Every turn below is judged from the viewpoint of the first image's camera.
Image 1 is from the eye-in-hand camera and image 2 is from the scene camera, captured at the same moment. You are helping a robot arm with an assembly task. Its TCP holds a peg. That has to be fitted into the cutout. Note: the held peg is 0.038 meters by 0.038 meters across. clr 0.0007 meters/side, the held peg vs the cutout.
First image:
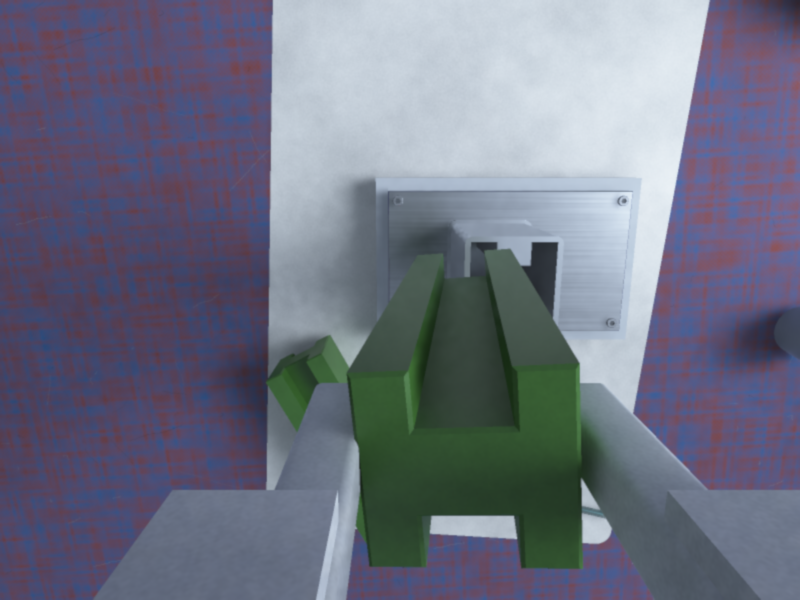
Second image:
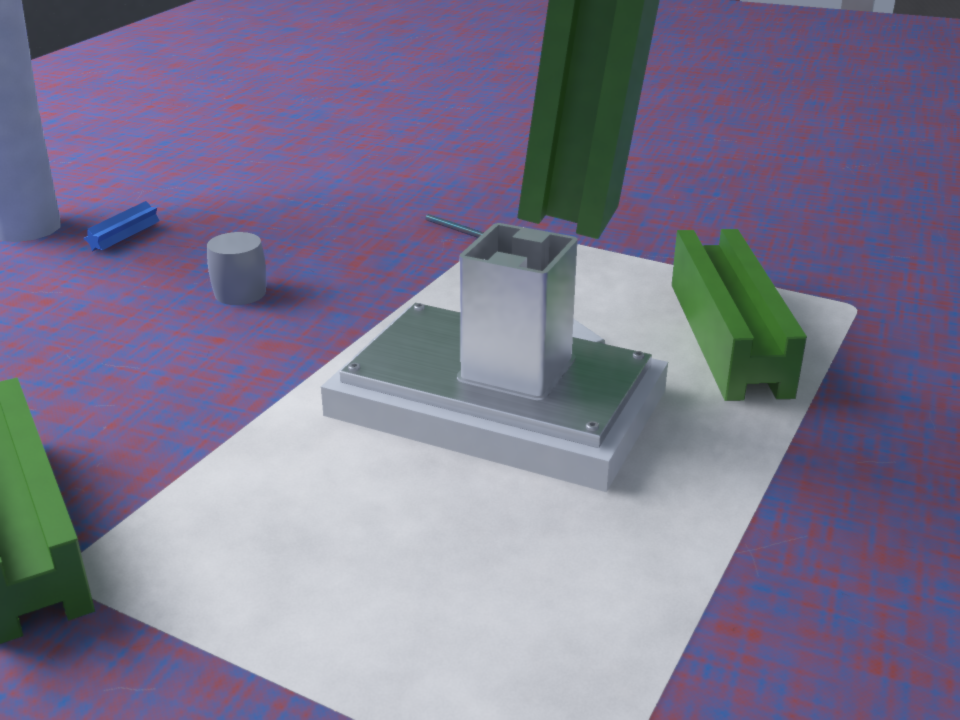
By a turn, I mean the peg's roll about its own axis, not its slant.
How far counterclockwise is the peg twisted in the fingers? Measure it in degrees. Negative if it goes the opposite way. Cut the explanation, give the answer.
5.2
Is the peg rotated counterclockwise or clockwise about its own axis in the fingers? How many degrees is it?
Counterclockwise, 5.2°
